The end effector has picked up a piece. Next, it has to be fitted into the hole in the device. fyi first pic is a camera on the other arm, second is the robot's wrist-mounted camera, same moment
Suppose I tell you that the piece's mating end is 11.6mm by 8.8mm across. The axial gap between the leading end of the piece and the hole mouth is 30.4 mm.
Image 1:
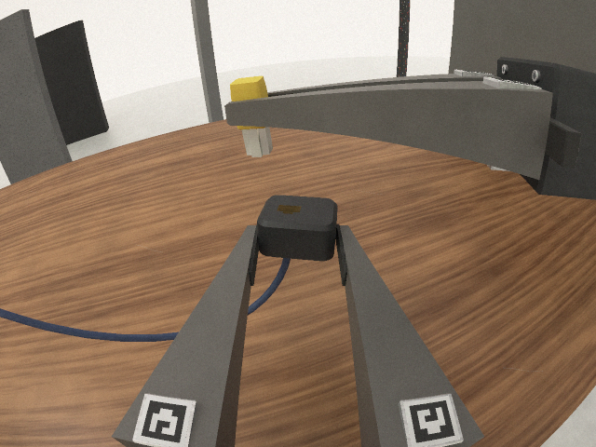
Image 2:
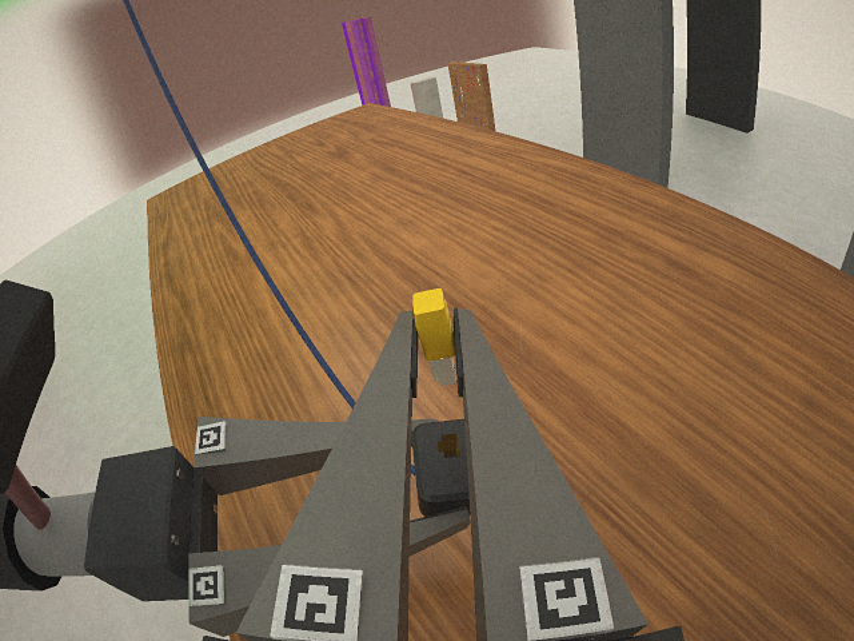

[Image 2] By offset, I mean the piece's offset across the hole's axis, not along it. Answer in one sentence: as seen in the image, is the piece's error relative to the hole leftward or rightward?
Its error is leftward.

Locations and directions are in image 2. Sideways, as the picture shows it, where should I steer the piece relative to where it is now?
Further right

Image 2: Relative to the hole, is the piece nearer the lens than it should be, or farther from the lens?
Farther

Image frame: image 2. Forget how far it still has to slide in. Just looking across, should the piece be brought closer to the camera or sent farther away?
closer

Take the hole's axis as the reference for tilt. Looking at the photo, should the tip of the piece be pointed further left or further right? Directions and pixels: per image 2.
It should be pointed further left.

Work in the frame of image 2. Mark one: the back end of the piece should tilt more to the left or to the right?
right

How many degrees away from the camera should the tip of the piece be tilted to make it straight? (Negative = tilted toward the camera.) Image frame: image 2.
4°
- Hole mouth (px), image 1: (289, 208)
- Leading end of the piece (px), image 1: (260, 152)
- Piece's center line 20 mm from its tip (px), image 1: (253, 114)
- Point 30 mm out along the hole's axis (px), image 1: (289, 154)
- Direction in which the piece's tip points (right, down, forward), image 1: [0.11, 0.76, 0.64]
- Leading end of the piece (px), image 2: (447, 374)
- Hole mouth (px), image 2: (450, 445)
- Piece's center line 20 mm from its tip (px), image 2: (437, 337)
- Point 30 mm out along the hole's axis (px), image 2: (452, 403)
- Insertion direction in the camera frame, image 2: [0.02, 0.74, 0.67]
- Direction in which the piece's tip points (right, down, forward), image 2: [0.21, 0.77, 0.60]
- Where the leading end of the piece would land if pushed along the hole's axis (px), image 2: (446, 418)
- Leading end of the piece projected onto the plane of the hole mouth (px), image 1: (262, 206)
